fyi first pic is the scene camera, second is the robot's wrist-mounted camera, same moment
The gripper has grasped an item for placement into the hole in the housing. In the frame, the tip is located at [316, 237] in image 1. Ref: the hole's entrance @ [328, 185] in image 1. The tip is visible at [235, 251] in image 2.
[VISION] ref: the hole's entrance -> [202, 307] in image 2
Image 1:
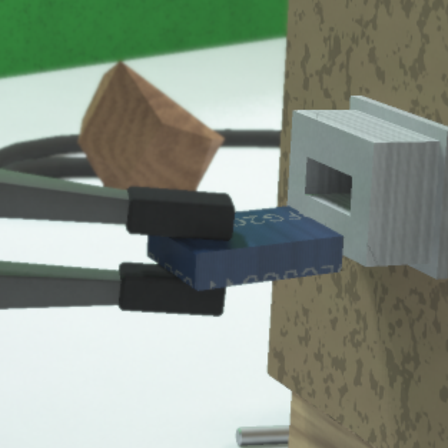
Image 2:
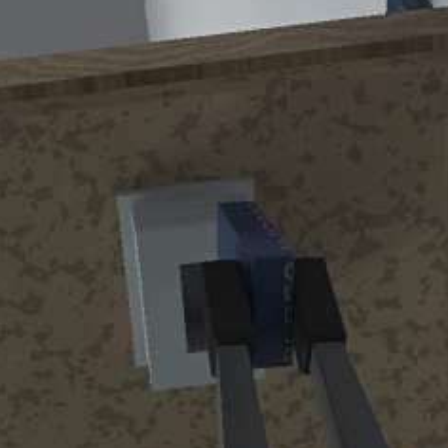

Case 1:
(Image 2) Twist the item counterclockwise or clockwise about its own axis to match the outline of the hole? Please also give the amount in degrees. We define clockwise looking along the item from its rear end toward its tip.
5 degrees counterclockwise
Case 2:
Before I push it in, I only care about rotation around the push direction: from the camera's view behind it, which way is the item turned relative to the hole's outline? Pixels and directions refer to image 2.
Clockwise
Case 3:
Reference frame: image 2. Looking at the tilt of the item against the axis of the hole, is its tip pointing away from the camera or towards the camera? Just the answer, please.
Away
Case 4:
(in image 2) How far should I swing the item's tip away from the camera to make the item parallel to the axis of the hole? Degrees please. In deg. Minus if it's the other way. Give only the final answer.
-5
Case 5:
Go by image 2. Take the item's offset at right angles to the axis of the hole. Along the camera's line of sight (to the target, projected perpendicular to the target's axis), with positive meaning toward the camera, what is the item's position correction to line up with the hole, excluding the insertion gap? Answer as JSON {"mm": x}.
{"mm": -12.0}
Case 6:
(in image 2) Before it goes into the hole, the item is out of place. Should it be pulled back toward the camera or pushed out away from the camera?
Pushed out
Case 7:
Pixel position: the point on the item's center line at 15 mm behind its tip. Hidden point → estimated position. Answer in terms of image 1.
[225, 248]
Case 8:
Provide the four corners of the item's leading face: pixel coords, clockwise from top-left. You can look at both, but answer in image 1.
[290, 205], [345, 235], [342, 271], [288, 240]
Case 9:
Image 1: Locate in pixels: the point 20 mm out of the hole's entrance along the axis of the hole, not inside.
[206, 189]
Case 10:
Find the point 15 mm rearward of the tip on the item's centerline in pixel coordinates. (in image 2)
[257, 288]
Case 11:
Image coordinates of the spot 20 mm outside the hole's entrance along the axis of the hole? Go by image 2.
[221, 374]
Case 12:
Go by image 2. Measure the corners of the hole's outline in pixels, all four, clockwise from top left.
[179, 264], [217, 260], [224, 349], [187, 353]
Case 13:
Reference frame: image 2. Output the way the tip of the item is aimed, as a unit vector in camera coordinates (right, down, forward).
[-0.05, -0.24, 0.97]
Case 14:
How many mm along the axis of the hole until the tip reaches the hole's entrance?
7.9 mm
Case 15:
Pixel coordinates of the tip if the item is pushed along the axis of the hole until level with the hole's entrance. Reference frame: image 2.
[226, 229]
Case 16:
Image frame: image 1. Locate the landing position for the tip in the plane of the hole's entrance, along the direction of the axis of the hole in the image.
[364, 235]
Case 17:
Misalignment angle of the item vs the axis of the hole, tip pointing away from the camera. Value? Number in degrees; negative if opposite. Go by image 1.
+5
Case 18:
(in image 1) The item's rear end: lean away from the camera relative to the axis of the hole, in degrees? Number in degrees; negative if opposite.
-5
